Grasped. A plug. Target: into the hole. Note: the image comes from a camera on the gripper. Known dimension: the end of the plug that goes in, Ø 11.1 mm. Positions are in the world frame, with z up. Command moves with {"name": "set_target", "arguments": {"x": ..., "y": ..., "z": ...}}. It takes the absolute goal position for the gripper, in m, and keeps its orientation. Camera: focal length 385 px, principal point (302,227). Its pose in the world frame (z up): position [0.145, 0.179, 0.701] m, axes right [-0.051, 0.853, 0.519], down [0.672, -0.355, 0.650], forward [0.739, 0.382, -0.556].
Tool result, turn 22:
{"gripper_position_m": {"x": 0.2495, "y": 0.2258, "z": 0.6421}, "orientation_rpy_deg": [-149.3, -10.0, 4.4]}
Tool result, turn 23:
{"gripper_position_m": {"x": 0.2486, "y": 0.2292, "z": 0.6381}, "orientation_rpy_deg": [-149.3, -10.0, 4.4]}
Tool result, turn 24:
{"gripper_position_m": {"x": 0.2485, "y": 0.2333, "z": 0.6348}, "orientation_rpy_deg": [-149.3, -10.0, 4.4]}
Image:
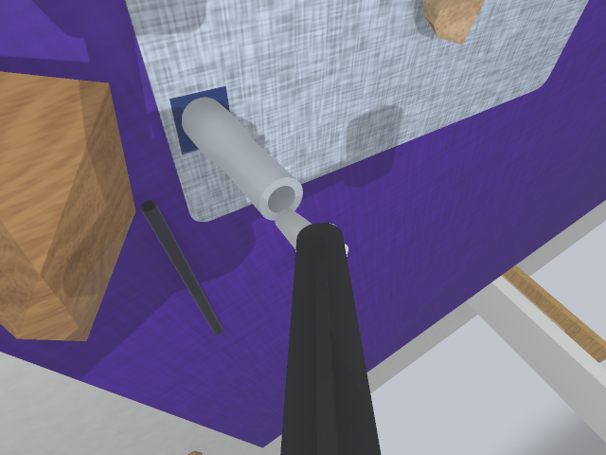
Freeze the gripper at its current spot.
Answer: {"name": "set_target", "arguments": {"x": 0.2485, "y": 0.2333, "z": 0.6348}}
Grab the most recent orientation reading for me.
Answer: [-149.3, -10.0, 4.4]
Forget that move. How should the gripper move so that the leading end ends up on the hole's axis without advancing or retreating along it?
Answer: {"name": "set_target", "arguments": {"x": 0.2397, "y": 0.2327, "z": 0.6335}}
